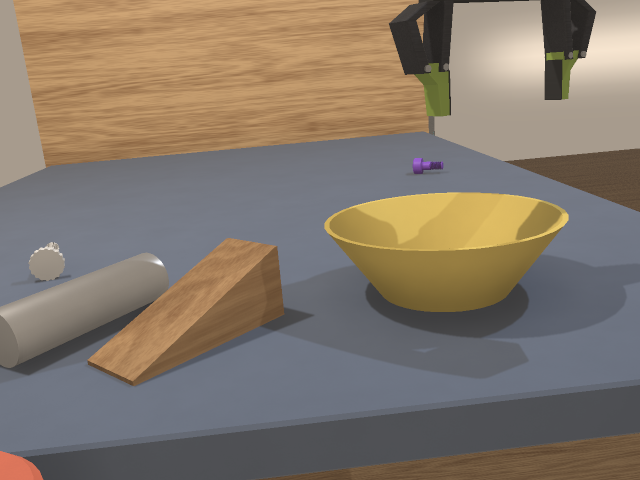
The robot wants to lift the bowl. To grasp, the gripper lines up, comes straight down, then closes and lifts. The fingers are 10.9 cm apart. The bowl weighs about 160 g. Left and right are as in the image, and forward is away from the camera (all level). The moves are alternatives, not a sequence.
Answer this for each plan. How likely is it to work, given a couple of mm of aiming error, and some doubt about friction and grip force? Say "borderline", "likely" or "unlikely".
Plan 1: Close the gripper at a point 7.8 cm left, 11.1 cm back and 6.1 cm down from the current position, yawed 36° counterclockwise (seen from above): unlikely
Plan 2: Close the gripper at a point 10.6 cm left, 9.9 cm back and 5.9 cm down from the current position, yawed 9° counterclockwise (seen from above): unlikely
